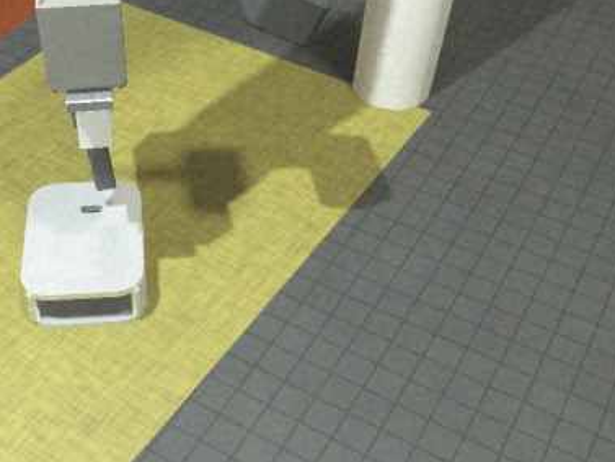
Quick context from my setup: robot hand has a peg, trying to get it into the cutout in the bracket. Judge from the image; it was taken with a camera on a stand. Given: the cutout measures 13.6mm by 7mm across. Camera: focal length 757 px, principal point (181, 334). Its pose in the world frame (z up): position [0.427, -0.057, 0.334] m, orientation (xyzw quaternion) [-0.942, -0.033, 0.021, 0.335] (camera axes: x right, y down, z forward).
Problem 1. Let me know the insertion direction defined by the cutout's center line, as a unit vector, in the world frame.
[0.00, 0.00, -1.00]

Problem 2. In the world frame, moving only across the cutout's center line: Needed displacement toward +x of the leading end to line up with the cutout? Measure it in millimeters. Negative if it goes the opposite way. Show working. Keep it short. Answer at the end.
Move to the right ≈ -10.4 mm, along [0.97, 0.23, 0.00]
Move further from the camera ≈ 1.1 mm, along [-0.23, 0.97, 0.00]
x: -10.4 × 0.97 + 1.1 × -0.23 = -10.3 mm
Answer: -10.3

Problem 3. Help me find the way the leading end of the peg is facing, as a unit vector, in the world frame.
[0.10, -0.04, -0.99]

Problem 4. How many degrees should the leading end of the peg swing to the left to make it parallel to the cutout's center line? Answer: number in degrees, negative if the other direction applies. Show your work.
Leading end at (106, 186)
20 mm back along its center line: (99, 158)
If it were straight, that would be at (103, 159)
The difference has a component of 3.1 px to the left
At about 1.74 px/mm, that's 3.1 / 1.74 = 1.8 mm
Its upper end leans asin(1.8 / 20) = 5° that way, so its leading end points to the right
Answer: 5

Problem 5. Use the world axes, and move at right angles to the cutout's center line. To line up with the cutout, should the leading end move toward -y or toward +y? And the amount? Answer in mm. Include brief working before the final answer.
Move to the right ≈ -10.4 mm, along [0.97, 0.23, 0.00]
Move further from the camera ≈ 1.1 mm, along [-0.23, 0.97, 0.00]
y: -10.4 × 0.23 + 1.1 × 0.97 = -1.3 mm
Answer: -y, 1.3 mm

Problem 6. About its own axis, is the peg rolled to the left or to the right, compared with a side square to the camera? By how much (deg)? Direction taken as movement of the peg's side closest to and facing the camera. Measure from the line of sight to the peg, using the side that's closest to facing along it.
Unclear from this view: somewhere between 27° left and 2° right. I'd look again from closer, or from another side.

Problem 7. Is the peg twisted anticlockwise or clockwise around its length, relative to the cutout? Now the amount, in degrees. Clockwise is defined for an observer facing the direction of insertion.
Can't tell exactly from this view: somewhere between 13° clockwise and 16° anticlockwise. A closer look or another angle would help.

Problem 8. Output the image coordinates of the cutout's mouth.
(91, 208)

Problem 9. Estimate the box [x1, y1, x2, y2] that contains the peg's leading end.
[96, 183, 116, 190]

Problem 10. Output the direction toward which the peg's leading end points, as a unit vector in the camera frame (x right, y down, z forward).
[0.12, 0.67, 0.74]

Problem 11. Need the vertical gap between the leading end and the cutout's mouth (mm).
16.5 mm

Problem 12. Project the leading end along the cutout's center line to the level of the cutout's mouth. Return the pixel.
(108, 207)
